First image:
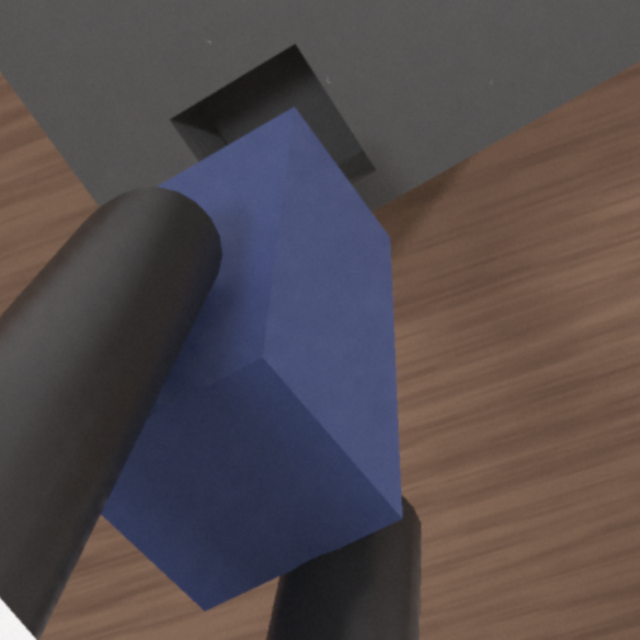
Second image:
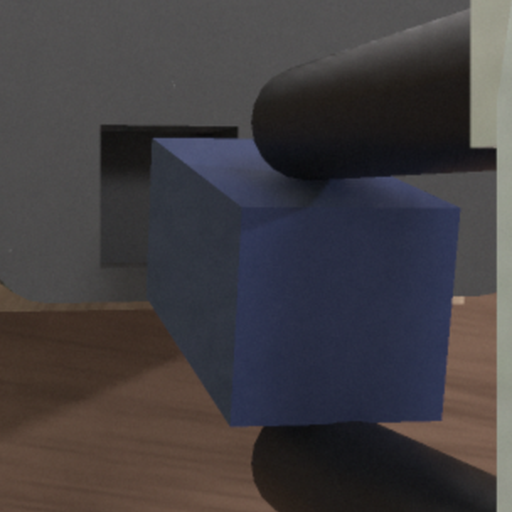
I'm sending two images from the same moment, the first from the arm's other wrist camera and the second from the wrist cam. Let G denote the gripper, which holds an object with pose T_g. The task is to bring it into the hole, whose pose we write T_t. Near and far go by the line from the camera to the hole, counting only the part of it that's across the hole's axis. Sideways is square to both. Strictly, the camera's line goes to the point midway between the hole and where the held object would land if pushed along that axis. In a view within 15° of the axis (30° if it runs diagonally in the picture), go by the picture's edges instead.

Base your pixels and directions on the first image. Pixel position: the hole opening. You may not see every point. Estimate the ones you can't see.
[273, 145]
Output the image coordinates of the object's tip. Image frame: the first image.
[271, 215]
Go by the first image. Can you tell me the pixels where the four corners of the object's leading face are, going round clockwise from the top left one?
[147, 191], [294, 106], [390, 237], [250, 312]
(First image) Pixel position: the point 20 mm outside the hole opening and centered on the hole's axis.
[252, 185]
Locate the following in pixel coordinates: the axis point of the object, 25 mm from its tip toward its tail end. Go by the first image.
[255, 324]
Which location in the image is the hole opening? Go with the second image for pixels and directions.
[170, 196]
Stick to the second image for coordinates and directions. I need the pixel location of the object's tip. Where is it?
[228, 218]
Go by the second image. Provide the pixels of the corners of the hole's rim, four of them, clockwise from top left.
[100, 124], [238, 126], [238, 266], [100, 268]
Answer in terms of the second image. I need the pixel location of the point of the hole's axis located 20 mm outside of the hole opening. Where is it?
[200, 195]
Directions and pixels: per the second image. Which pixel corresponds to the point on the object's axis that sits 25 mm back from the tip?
[275, 258]
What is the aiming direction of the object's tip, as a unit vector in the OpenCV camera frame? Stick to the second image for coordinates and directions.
[-0.16, -0.19, 0.97]
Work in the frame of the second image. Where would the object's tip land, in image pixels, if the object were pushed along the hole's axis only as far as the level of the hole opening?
[183, 216]
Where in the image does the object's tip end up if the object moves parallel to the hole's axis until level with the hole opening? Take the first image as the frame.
[296, 155]
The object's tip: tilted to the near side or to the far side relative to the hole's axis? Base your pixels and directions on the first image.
Near side
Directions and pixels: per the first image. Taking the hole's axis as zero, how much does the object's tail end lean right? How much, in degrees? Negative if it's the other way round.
+8
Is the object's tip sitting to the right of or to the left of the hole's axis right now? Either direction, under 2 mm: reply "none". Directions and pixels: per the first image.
Right
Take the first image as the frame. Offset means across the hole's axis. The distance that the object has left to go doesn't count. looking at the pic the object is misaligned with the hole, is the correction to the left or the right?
to the left
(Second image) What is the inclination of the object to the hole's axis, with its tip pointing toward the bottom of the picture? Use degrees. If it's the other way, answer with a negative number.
-11
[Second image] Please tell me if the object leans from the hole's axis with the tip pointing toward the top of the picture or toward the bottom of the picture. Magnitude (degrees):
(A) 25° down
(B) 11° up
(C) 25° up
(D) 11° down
B
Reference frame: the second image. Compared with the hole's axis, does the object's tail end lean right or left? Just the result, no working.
Left
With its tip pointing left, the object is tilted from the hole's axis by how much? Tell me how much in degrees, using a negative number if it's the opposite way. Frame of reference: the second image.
-2
